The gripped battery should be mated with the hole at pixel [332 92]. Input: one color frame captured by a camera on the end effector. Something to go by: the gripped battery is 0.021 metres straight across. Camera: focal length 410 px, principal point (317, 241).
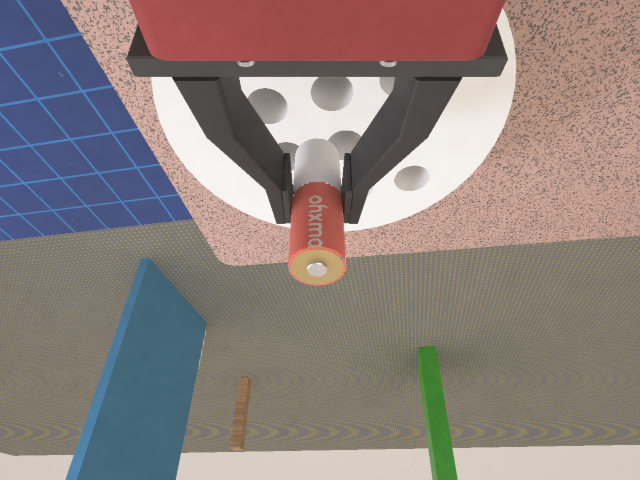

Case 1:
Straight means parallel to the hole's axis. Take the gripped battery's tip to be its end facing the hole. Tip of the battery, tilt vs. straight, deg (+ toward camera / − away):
-7°
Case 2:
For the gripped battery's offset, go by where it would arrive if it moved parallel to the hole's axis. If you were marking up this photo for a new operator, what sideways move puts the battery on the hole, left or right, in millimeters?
Right, 7 mm
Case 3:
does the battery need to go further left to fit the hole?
no
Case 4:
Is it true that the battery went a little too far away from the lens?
Yes
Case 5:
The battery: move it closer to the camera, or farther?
Closer
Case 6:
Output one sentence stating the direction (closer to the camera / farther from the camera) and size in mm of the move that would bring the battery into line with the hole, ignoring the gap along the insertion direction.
Move it 13 mm closer to the camera.
